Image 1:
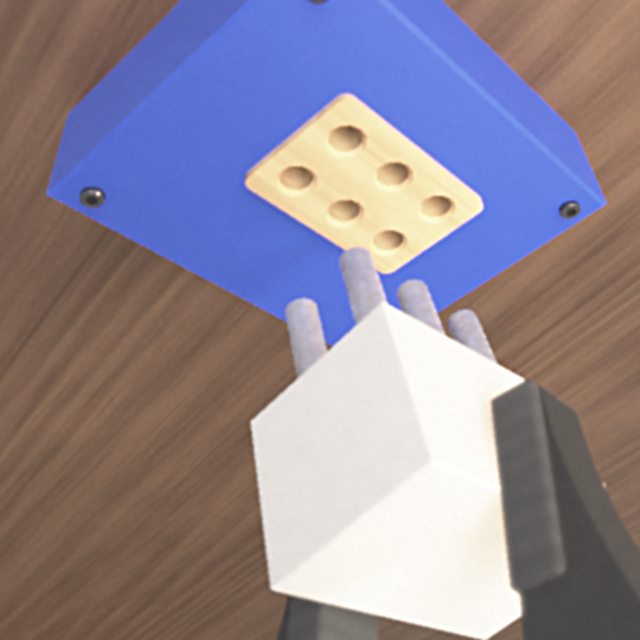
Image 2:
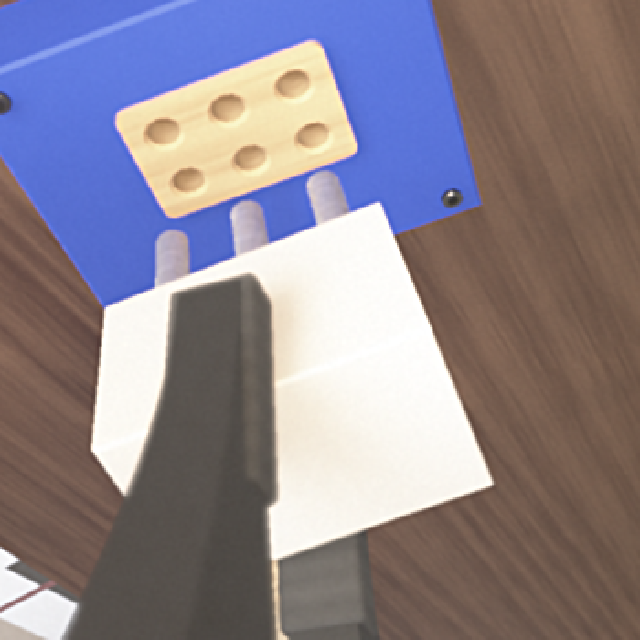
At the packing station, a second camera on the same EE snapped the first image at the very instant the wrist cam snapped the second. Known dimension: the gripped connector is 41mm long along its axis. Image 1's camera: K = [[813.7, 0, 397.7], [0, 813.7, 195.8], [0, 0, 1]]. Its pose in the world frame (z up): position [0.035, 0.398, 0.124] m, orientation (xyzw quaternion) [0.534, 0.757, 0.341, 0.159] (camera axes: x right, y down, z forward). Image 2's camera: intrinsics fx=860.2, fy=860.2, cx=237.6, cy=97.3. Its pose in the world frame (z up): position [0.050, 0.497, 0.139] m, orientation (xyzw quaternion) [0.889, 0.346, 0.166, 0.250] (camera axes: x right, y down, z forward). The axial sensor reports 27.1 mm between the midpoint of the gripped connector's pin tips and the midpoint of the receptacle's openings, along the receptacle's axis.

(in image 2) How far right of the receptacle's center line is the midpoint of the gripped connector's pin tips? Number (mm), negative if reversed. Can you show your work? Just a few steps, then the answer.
Leading end at (262, 244), receptacle at (240, 136)
Gap along the axis ≈ 27.1 mm
Pushed straight in, it lands at (239, 137)
Its miss has a component of 0.6 px left
Scale that way ≈ 5.69 px/mm
Offset = 0.6 / 5.69 = 0.1 mm
Answer: -0.1
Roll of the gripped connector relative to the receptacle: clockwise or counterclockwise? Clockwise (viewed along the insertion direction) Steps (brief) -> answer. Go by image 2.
Across its leading end, its midline runs from (179, 276) to (347, 212)
Matched to the receptacle, that would run from (177, 274) to (348, 214)
So it's rolled about 2° counterclockwise
Answer: Counterclockwise
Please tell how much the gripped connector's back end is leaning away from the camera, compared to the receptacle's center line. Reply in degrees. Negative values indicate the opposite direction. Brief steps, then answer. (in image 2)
If it were straight, the gripped connector would be seen about 45° from end-on
It's seen about 36° from end-on
Its back end leans 45 - 36 = 9° towards the camera, so its leading end points away from the camera
Answer: -9
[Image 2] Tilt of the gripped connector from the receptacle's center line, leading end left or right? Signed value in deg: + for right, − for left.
1
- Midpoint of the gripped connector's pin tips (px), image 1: (384, 315)
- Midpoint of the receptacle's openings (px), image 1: (368, 195)
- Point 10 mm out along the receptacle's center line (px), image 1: (374, 236)
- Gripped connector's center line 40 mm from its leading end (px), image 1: (460, 557)
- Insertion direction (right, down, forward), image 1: [-0.12, -0.69, 0.72]
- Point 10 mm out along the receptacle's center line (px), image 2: (247, 172)
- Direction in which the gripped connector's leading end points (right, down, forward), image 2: [-0.08, -0.44, 0.90]
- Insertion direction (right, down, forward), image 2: [-0.12, -0.56, 0.82]
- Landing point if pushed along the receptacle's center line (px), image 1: (367, 195)
